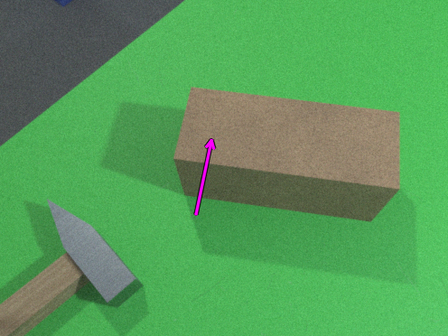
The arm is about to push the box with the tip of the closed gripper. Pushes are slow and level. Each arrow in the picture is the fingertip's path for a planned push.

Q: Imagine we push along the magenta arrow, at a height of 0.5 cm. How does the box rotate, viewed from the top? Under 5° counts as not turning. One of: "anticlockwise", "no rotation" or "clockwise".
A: clockwise
